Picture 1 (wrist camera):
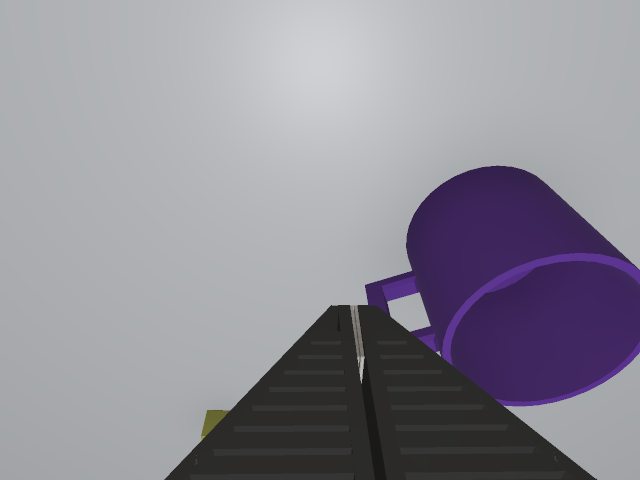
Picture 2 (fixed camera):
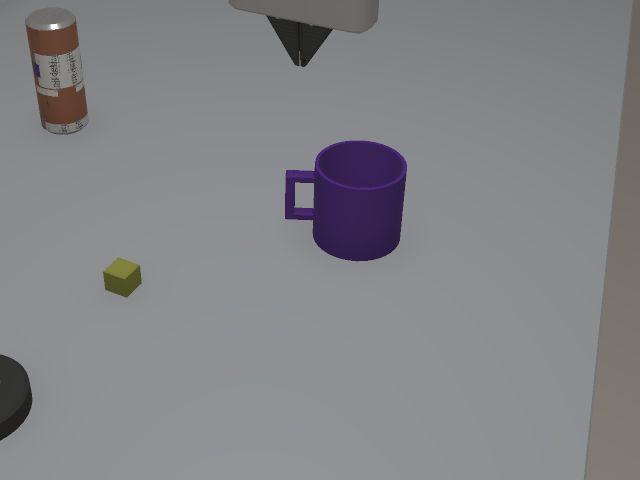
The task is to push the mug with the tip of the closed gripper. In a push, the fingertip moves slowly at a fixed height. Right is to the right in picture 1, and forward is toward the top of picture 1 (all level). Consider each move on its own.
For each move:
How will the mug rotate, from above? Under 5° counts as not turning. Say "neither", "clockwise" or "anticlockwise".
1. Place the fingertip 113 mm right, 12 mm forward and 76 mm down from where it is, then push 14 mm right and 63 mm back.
clockwise
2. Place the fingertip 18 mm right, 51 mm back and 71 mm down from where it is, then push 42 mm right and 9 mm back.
neither
